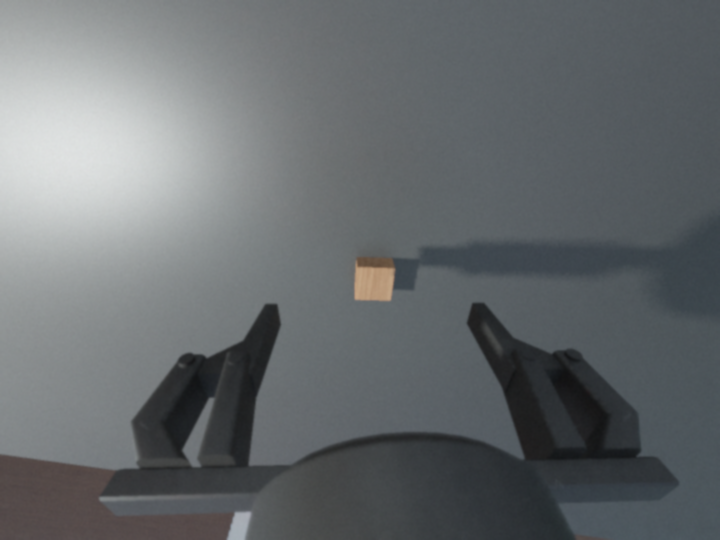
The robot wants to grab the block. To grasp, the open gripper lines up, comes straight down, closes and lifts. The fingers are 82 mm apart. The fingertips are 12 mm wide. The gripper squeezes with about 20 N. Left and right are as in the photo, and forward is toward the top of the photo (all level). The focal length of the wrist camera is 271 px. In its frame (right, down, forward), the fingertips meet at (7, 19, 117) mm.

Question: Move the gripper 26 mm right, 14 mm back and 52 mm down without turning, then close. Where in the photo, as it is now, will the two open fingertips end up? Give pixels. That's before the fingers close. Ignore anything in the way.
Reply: (344, 276) and (474, 276)

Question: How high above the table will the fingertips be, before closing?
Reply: 6 mm

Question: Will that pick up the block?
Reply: Yes

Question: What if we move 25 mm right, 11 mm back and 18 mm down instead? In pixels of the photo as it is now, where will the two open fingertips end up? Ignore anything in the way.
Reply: (340, 308) and (499, 307)

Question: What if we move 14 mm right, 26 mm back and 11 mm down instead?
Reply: (319, 340) and (476, 338)
